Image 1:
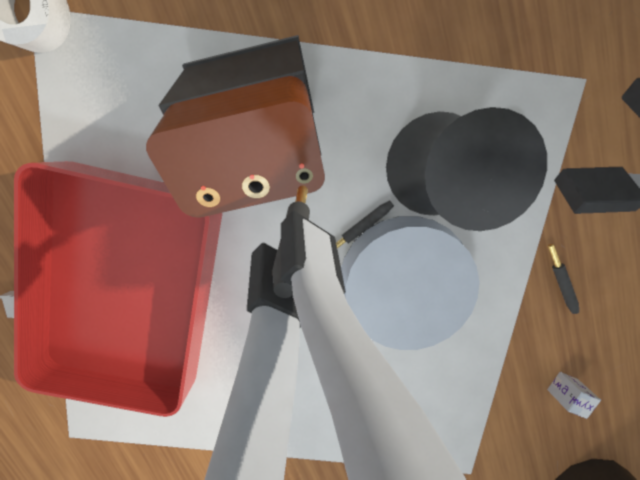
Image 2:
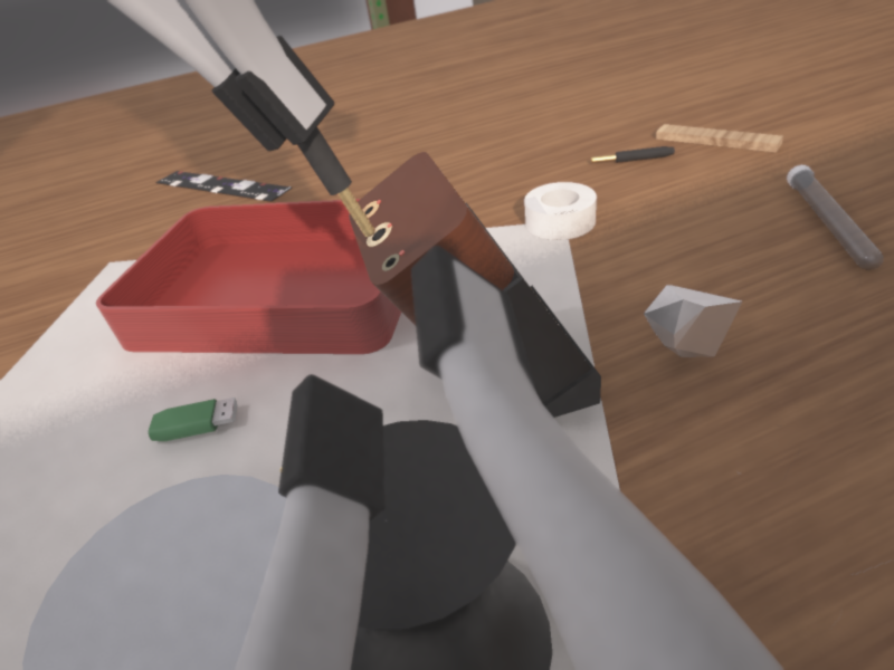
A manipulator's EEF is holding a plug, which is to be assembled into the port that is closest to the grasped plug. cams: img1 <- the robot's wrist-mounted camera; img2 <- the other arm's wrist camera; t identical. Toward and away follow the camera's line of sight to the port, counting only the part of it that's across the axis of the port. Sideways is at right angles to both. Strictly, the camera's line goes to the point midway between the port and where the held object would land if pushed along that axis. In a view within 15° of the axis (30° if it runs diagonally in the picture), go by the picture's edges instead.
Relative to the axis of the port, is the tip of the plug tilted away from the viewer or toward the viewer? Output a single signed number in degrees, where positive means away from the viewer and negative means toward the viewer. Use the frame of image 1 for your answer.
+8
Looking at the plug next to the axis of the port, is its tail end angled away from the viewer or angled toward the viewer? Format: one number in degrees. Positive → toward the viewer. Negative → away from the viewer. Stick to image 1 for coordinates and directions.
+8
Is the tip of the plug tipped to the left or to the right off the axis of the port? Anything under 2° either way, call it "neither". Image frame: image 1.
right
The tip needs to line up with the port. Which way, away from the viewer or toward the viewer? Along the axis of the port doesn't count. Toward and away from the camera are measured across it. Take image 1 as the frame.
away
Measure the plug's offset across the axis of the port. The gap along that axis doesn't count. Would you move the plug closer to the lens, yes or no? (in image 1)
No
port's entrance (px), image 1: (304, 176)
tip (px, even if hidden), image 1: (302, 189)
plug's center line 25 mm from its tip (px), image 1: (296, 221)
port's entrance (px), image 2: (390, 262)
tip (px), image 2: (370, 234)
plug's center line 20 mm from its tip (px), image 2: (337, 182)
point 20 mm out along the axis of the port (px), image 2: (352, 222)
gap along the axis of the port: 12.2 mm
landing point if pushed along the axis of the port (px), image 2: (393, 258)
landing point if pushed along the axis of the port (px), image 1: (301, 173)
